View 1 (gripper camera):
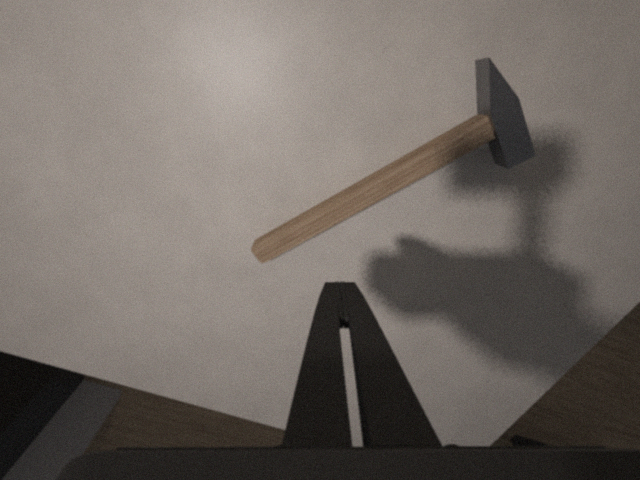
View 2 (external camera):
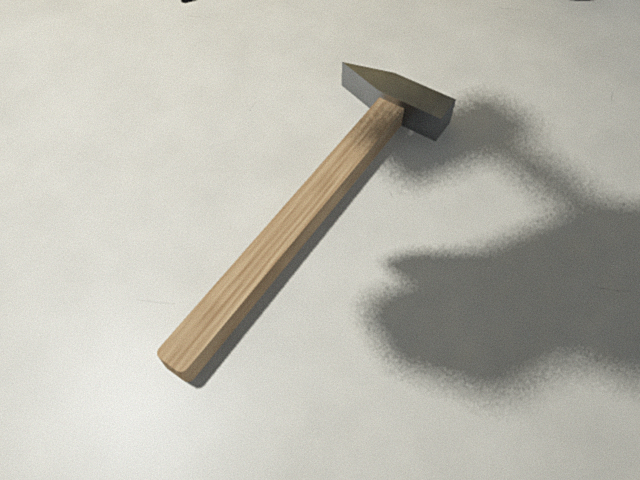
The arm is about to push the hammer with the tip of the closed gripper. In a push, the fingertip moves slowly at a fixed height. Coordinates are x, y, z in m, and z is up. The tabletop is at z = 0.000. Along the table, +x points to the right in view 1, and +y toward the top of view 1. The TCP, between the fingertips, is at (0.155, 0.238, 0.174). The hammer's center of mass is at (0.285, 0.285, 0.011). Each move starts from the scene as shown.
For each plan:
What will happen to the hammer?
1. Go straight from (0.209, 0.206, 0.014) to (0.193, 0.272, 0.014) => It slides, and turns clockwise by about 25° (seen from above).
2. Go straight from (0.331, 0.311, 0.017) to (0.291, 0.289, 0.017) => It slides along with almost no turn.
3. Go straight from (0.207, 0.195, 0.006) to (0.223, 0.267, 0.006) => It slides, and turns clockwise by about 20° (seen from above).
